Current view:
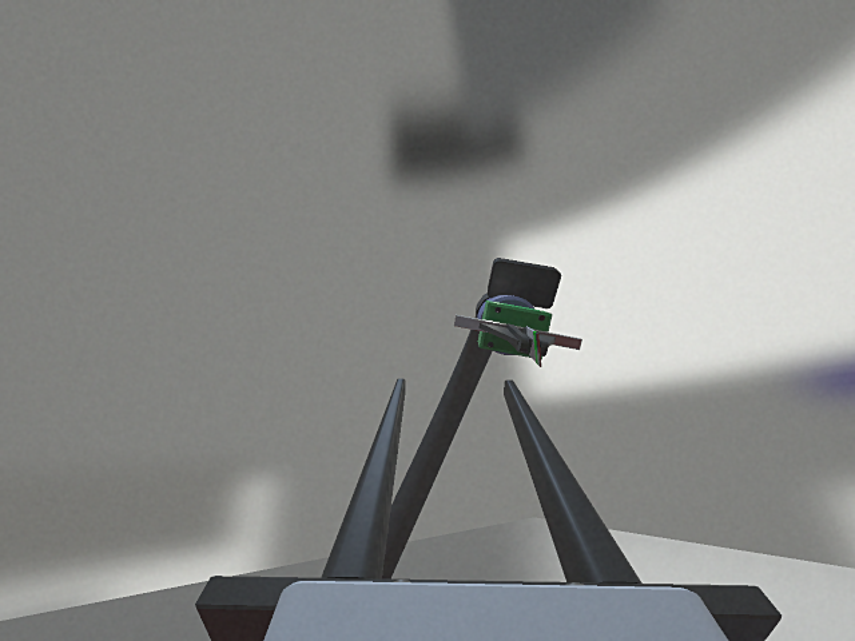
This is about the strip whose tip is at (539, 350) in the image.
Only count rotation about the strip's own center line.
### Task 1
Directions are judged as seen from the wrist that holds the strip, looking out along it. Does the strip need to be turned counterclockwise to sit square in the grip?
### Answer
yes

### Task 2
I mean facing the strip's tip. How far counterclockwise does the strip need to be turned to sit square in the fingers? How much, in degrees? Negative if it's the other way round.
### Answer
-17.1

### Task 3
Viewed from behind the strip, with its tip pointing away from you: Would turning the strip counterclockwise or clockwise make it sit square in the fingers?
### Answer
counterclockwise

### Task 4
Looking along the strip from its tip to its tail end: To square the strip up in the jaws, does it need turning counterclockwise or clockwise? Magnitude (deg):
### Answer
17.1° clockwise
